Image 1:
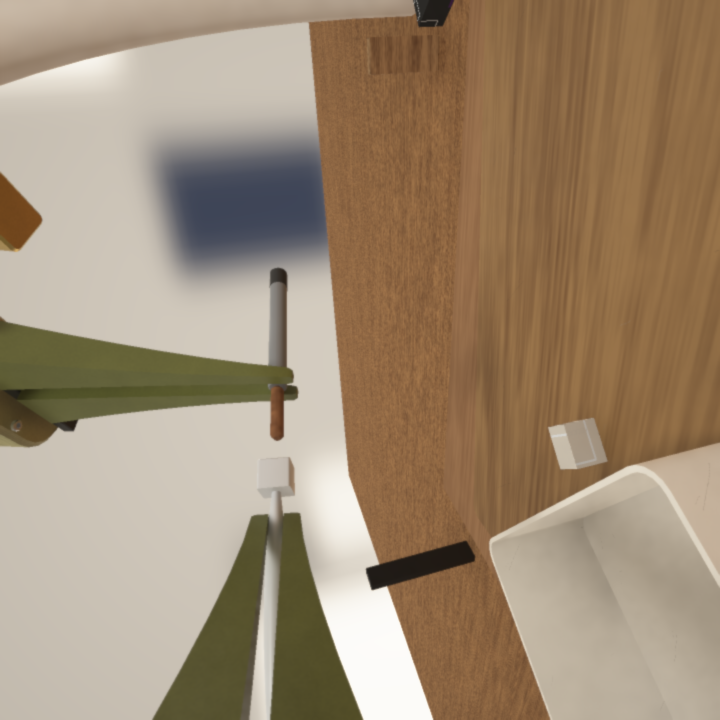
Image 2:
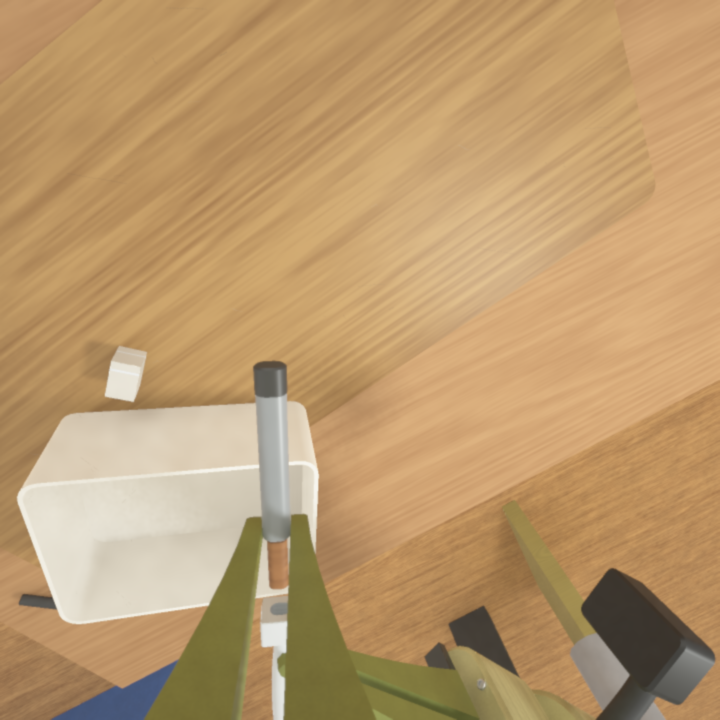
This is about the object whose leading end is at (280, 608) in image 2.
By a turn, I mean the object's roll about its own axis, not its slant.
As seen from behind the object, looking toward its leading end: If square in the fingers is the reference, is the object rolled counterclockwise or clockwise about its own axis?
Counterclockwise

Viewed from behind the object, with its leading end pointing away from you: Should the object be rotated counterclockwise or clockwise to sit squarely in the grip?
Clockwise
